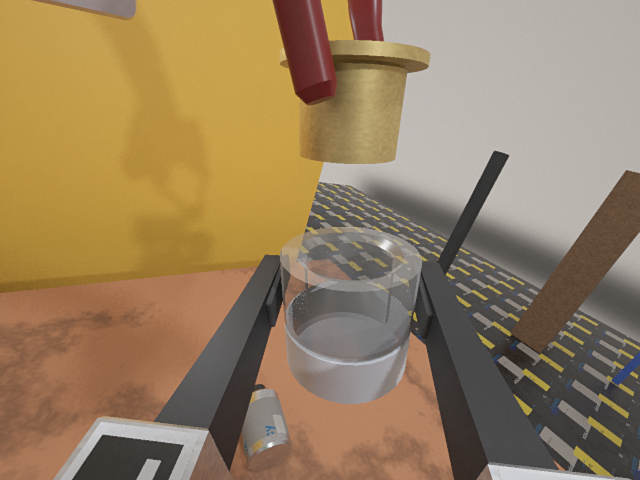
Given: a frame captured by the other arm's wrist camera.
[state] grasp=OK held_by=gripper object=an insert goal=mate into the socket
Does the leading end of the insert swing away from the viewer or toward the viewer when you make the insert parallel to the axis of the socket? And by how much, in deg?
0.7 degrees toward

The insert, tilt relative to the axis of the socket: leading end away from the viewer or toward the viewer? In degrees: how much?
0.7 degrees away

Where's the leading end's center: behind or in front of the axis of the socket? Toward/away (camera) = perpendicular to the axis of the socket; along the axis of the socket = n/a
behind

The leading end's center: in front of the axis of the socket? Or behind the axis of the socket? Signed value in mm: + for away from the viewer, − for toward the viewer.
+5

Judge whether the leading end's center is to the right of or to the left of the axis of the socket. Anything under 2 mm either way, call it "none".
none

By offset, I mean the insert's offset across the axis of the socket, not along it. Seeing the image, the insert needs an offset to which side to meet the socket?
The right
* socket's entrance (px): (349, 252)
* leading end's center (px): (346, 155)
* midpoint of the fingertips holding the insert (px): (356, 103)
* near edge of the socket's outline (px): (349, 275)
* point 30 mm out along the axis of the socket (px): (354, 128)
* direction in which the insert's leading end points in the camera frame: [-0.03, 0.91, 0.42]
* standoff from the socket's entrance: 24 mm
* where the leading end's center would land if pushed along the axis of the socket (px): (343, 244)
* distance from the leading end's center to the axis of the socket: 5 mm
